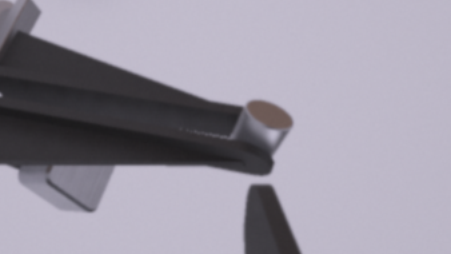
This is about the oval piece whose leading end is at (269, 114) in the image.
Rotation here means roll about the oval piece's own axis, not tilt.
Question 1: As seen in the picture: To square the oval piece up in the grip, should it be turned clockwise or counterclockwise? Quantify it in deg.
Counterclockwise, 4.4°
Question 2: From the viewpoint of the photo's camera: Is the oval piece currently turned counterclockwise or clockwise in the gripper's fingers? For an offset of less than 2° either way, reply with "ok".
Clockwise
